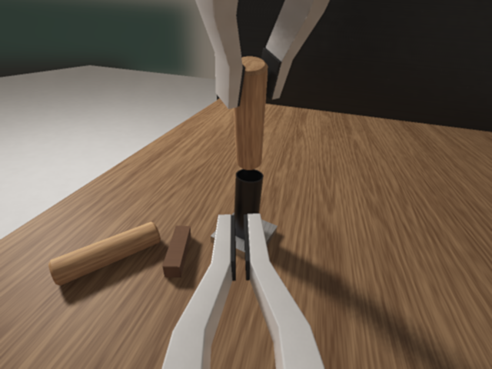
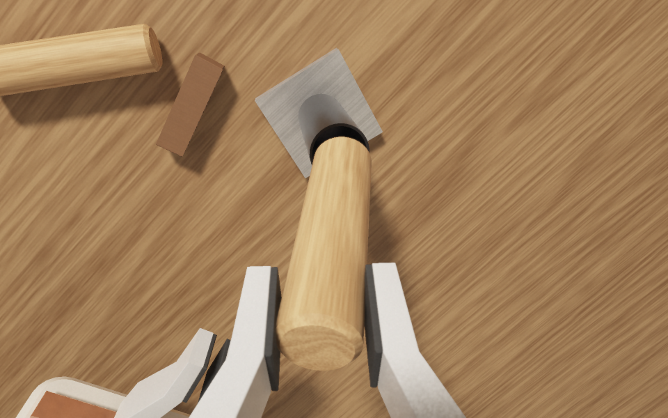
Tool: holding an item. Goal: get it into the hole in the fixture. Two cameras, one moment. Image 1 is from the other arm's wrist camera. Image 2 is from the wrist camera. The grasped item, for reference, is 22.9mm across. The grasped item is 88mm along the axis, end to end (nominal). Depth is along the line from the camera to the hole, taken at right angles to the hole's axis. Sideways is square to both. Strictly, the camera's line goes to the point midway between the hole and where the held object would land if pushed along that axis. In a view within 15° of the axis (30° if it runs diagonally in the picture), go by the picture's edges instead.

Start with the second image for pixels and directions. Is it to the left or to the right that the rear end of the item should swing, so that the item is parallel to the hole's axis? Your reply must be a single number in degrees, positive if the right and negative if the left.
+18.1
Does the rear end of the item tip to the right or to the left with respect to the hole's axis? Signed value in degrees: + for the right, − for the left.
-18.1
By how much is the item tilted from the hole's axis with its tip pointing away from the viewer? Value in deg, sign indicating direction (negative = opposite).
-7.6
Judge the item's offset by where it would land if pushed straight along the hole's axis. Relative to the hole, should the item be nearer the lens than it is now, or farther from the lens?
Farther
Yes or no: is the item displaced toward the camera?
Yes
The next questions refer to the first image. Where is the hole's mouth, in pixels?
(249, 175)
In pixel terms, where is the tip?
(249, 161)
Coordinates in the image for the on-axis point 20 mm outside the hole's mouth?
(251, 155)
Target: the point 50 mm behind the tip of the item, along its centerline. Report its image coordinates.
(249, 115)
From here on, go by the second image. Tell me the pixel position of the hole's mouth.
(339, 153)
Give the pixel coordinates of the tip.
(343, 159)
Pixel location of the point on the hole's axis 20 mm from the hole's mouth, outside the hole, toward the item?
(347, 168)
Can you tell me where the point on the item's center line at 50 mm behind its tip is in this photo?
(331, 245)
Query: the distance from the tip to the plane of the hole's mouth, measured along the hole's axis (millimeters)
13.2 mm
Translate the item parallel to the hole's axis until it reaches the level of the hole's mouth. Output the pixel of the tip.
(338, 150)
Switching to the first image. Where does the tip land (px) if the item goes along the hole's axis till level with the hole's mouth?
(248, 174)
